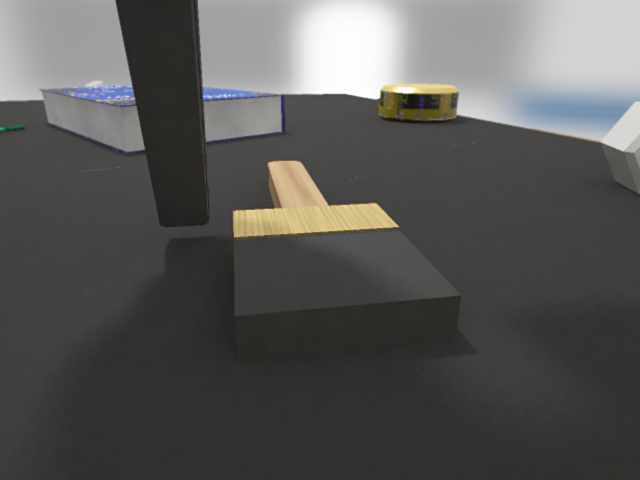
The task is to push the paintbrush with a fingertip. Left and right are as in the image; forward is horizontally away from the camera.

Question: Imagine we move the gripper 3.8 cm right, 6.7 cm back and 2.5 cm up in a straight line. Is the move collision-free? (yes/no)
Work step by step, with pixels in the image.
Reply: Path of the gripper's tip: (186, 220) to (262, 219)
Height above the table: 0.8 cm to 3.2 cm
Nothing is in the way.
Answer: yes
